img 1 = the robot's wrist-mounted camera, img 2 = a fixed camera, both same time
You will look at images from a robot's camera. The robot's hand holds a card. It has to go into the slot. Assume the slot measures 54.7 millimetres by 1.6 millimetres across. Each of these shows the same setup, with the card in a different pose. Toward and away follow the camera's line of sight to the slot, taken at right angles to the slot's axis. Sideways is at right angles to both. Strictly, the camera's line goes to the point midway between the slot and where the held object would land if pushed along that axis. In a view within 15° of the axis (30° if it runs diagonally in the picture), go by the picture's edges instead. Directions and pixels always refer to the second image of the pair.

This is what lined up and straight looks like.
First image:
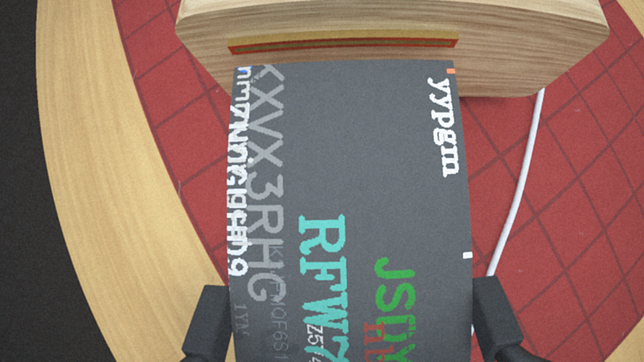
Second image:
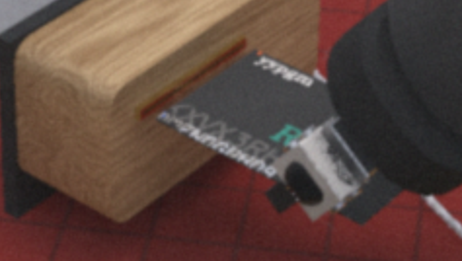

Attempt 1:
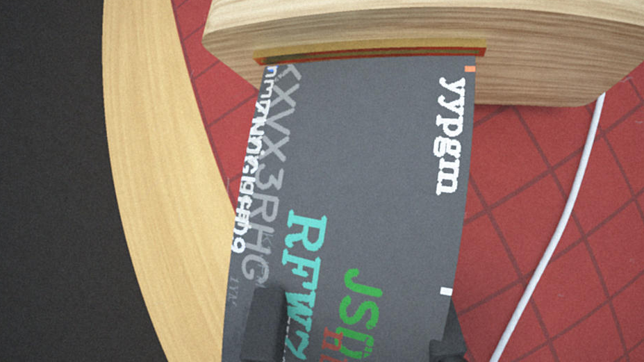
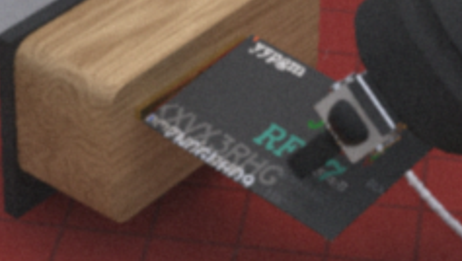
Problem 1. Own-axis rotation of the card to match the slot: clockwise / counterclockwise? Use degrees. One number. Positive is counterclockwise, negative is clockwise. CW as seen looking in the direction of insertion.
-12

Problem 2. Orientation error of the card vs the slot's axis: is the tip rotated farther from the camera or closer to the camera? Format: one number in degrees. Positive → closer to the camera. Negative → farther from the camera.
-4

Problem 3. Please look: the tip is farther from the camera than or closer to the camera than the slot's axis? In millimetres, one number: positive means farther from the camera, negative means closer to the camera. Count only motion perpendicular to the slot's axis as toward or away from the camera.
-2.4

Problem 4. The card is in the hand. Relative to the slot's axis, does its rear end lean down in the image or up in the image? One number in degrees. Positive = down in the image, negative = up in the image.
4

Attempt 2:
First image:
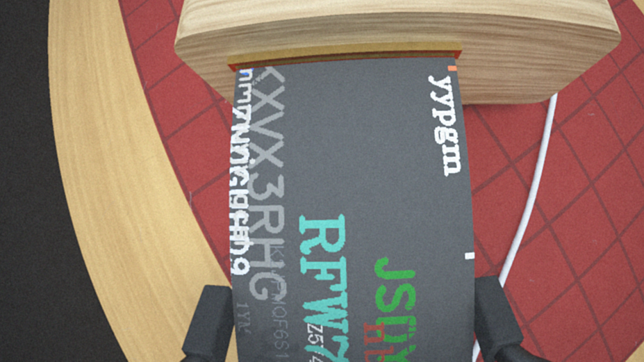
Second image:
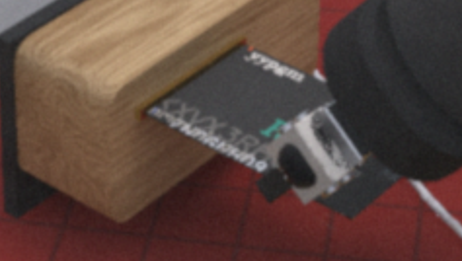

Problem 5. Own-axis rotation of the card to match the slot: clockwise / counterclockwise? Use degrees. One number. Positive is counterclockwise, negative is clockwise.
0

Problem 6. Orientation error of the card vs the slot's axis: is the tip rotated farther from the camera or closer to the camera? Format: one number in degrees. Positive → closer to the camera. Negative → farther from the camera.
0

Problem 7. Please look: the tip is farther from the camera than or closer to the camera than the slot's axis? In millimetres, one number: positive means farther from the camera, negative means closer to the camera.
0.0

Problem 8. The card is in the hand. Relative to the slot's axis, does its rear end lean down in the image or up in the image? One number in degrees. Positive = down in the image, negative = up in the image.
0

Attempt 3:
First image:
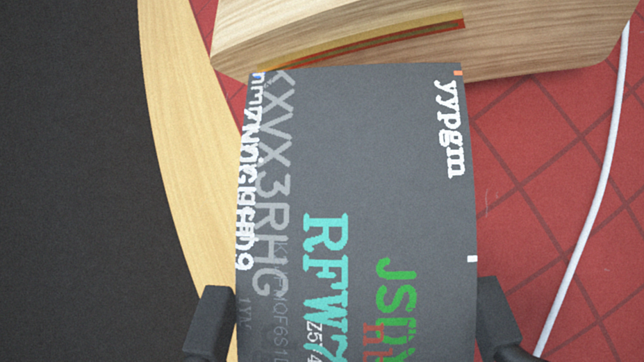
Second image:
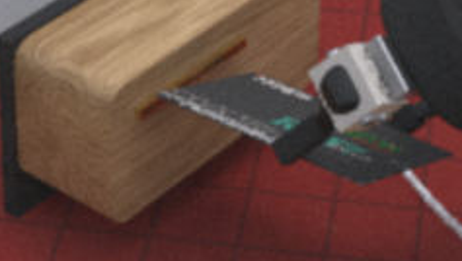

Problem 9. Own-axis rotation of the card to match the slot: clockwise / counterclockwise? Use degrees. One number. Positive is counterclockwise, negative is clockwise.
19

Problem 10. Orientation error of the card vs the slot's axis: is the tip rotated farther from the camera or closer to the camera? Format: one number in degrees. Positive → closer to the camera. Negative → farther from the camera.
-3

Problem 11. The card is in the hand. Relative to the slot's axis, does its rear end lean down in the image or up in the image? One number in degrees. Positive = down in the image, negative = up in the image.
-3

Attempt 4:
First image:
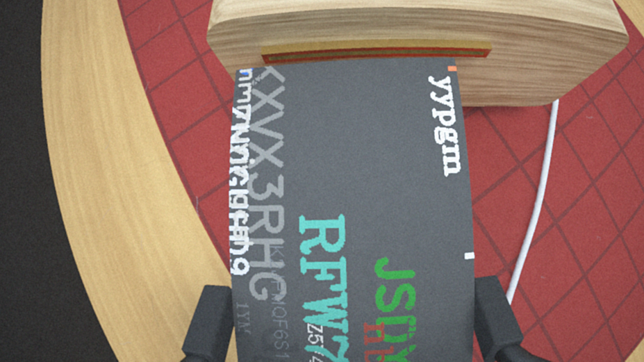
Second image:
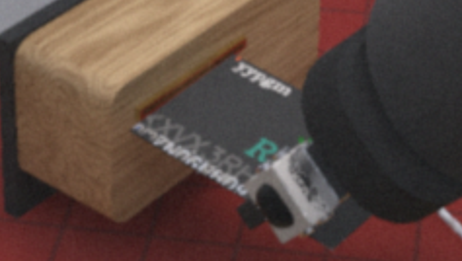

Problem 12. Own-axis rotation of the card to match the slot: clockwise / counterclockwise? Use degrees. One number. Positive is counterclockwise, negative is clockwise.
-3

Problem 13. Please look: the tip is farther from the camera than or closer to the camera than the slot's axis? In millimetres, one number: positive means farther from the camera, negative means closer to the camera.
-6.8

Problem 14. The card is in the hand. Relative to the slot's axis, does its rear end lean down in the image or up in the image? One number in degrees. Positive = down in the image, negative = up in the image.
3
